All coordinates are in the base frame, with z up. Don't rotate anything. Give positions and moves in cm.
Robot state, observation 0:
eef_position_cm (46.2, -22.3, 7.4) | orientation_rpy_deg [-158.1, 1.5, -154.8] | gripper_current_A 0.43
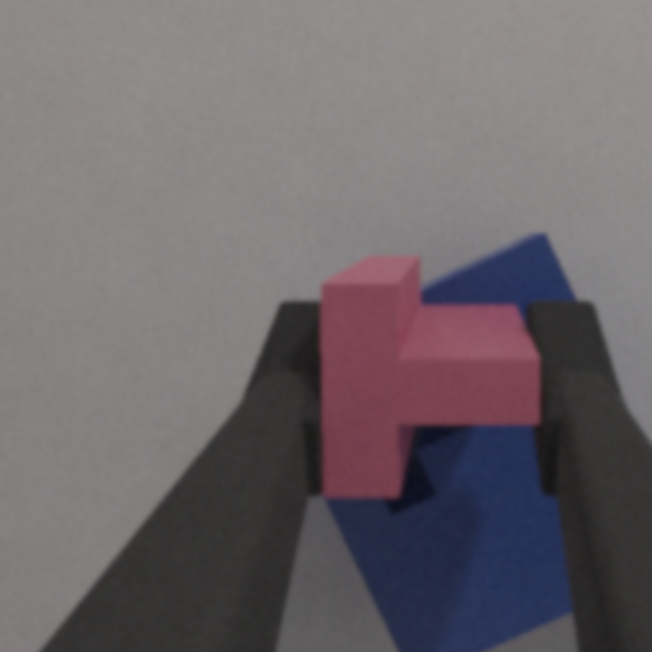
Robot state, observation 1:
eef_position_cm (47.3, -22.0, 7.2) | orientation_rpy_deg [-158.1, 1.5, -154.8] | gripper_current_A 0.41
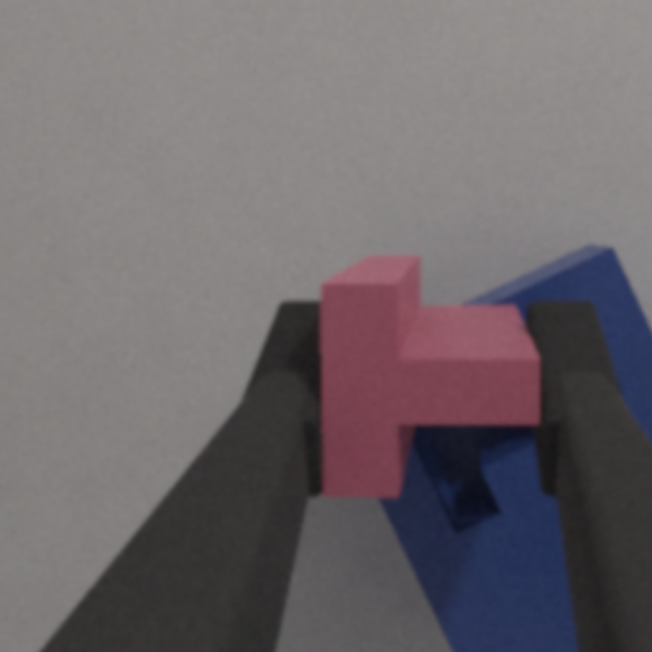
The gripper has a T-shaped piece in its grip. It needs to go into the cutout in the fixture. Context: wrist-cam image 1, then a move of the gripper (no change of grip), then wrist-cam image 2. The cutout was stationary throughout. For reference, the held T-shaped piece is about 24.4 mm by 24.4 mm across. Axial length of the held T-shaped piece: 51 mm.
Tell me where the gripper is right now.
(47.3, -22.0, 7.2)
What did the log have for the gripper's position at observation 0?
(46.2, -22.3, 7.4)
